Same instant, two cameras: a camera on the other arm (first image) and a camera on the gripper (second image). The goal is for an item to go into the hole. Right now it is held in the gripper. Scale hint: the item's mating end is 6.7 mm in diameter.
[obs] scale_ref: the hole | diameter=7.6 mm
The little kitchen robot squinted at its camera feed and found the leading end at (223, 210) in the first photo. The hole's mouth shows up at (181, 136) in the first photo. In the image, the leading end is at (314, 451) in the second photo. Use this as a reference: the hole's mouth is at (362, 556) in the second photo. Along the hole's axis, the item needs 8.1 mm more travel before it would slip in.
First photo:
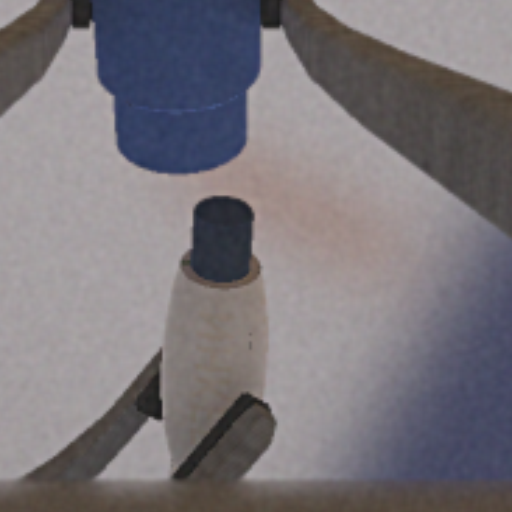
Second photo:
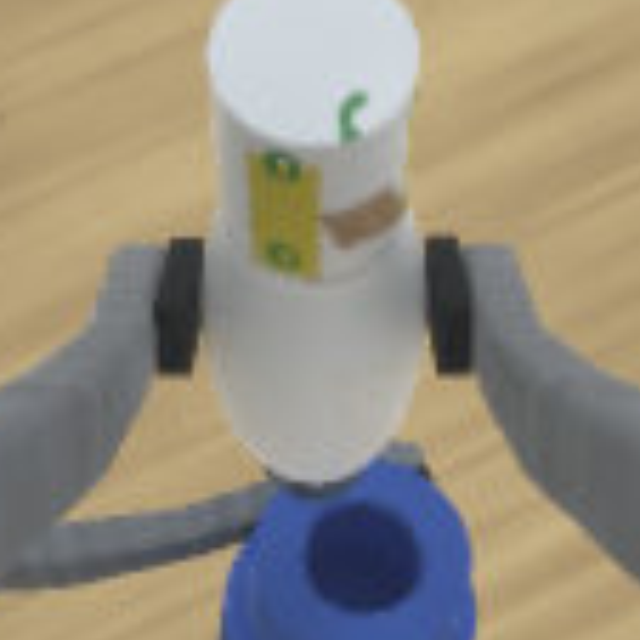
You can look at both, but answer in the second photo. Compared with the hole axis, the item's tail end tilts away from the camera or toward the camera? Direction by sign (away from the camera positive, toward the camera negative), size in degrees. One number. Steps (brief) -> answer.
If it were straight, the item would be seen about 27° from end-on
It's seen about 20° from end-on
Its tail end leans 27 - 20 = 7° toward the camera, so its leading end points away from the camera
Final answer: -7
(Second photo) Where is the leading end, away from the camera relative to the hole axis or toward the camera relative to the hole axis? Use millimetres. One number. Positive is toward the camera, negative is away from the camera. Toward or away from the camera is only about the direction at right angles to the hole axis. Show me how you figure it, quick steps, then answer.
The second photo: leading end at (314, 451), hole at (362, 556)
The first photo: leading end at (223, 210), hole at (181, 136)
Let g be the gap along the axis, d the offset away from the second photo's camera, and s the offset to the right in the second photo
s ≈ -4.3 mm
In the second photo it looks 5.6 mm out along the axis: 0.41 g + 0.91 d + 0.03 s = 5.6
In the first photo it looks 8.2 mm out along the axis: 0.84 g - 0.25 d - 0.49 s = 8.2
Solving: g = 8.0 mm, d = 2.7 mm
Final answer: -2.7
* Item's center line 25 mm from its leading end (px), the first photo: (212, 398)
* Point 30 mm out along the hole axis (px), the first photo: (189, 348)
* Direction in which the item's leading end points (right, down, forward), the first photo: [0.04, -0.94, -0.33]
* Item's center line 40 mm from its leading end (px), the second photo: (313, 152)
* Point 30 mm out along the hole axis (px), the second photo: (416, 329)
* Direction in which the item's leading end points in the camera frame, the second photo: [0.00, 0.42, 0.91]
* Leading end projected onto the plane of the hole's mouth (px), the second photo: (305, 506)
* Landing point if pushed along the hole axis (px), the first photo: (222, 148)
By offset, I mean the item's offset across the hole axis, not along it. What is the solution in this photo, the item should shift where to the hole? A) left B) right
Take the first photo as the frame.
A
